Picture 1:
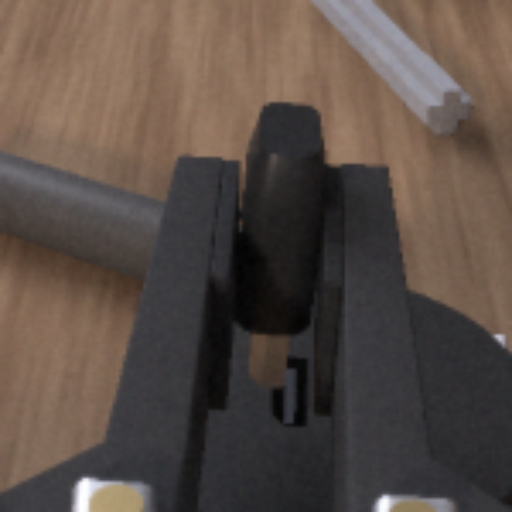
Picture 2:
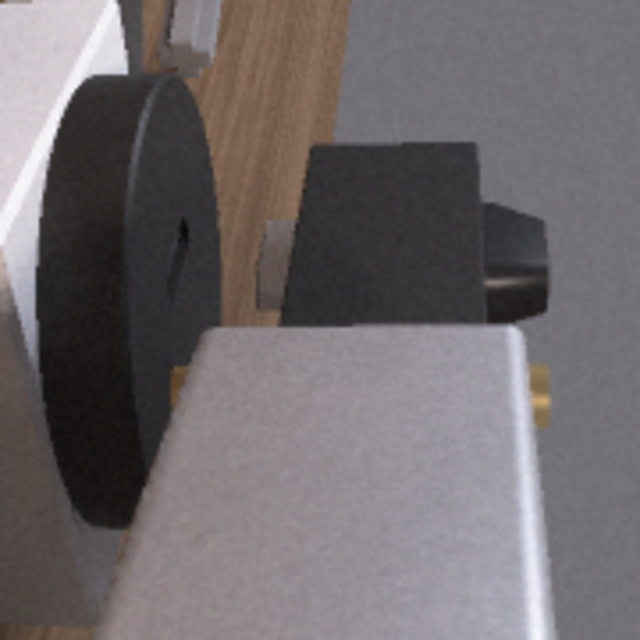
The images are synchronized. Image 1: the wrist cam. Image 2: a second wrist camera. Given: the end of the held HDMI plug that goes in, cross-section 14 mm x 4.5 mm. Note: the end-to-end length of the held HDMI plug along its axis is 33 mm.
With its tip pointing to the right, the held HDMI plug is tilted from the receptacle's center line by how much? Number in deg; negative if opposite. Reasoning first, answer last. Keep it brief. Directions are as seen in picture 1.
Tip at (267, 352)
30 mm back along its center line: (287, 150)
If it were straight, that would be at (277, 149)
The difference has a component of 10.8 px to the right
At about 8.75 px/mm, that's 10.8 / 8.75 = 1.2 mm
Its tail end leans asin(1.2 / 30) = 2° that way, so its tip points to the left
Answer: -2
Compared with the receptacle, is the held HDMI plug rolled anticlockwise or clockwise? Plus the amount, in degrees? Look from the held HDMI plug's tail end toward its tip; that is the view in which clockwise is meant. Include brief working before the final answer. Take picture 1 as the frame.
Across its tip, its midline runs from (250, 351) to (285, 353)
Matched to the receptacle, that would run from (250, 351) to (285, 353)
So it's rolled about 0°
Answer: 0°
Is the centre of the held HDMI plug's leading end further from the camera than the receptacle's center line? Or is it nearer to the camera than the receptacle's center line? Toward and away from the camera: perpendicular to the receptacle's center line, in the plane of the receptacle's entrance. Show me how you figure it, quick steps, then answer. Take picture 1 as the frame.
Picture 1: tip at (267, 352), receptacle at (290, 390)
Picture 2: tip at (262, 259), receptacle at (177, 255)
Let g be the gap along the axis, d the offset away from picture 1's camera, and s the offset to the right in picture 1
s ≈ -3.3 mm
In picture 1 it looks 4.7 mm out along the axis: 0.75 g + 0.66 d + 0.01 s = 4.7
In picture 2 it looks 9.8 mm out along the axis: 0.98 g + 0.17 d + 0.12 s = 9.8
Solving: g = 11.4 mm, d = -5.8 mm
Answer: Nearer
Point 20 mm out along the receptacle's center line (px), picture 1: (297, 272)
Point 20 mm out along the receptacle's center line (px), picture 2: (340, 253)
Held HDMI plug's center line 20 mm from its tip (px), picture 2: (434, 263)
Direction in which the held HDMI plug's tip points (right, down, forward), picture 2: [-1.00, -0.02, 0.05]
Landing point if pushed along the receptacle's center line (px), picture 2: (166, 261)
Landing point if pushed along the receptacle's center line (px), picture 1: (264, 418)
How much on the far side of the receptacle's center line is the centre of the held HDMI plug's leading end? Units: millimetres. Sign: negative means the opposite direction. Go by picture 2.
-6.7
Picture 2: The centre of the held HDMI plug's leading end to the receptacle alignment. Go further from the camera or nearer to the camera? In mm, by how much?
Further, 6.7 mm
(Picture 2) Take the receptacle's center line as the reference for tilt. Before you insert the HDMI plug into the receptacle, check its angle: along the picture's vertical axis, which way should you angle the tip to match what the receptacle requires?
Down
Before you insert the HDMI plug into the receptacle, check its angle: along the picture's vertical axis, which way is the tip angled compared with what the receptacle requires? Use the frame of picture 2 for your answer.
Up
